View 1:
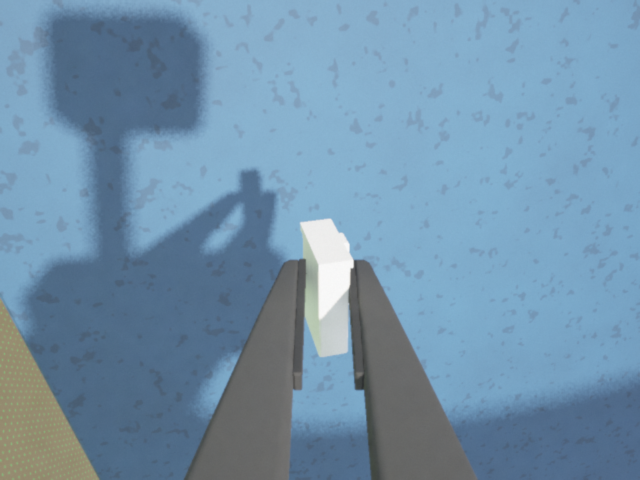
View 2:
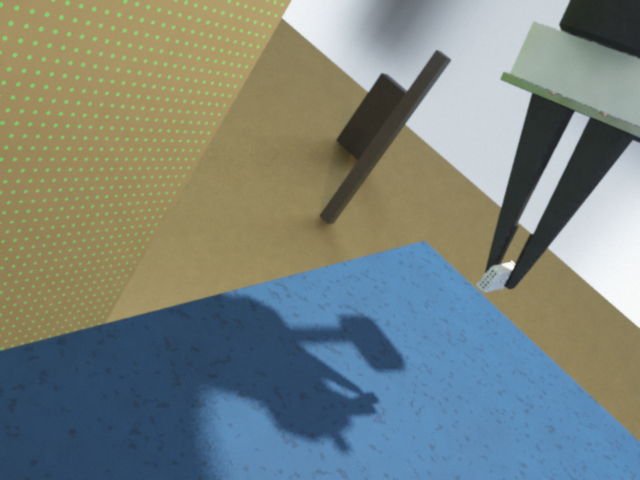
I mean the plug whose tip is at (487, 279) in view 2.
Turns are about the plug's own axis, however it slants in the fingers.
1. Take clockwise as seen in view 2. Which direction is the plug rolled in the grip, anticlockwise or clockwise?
Clockwise
